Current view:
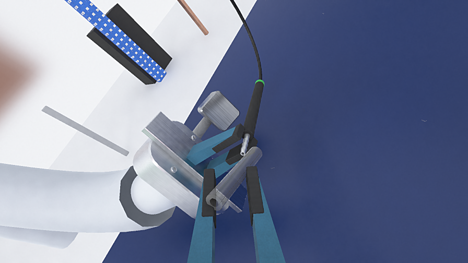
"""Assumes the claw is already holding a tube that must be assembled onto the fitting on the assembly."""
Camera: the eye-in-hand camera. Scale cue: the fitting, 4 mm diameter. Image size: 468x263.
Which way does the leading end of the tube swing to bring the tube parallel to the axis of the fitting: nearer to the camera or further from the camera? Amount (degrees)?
nearer, 8°
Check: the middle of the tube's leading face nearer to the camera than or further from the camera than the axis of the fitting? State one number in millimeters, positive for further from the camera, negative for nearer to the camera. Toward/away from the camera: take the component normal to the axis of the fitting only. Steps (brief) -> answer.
Leading end at [256, 152], fitting at [242, 153]
Gap along the axis ≈ 1.4 mm
Pushed straight on, it lands at [256, 151]
Its miss has a component of 5.3 px nearer to the camera
Scale that way ≈ 1.2 px/mm
Offset = 5.3 / 1.2 = 4.4 mm
Answer: -4.4
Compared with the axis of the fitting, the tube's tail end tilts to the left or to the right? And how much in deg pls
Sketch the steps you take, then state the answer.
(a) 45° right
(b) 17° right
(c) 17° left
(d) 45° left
Leading end at [256, 152]
50 mm back along its center line: [216, 199]
If it were straight, that would be at [244, 221]
The difference has a component of 31.8 px to the left
At about 2.22 px/mm, that's 31.8 / 2.22 = 14.3 mm
Its tail end leans asin(14.3 / 50) = 17° that way, so its leading end points to the right
Answer: c
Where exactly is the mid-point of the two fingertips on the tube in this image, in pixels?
[230, 174]
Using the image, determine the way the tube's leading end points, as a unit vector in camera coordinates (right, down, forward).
[0.45, -0.35, 0.82]
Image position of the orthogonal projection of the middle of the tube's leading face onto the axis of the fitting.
[242, 155]
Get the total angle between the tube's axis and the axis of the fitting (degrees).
19°
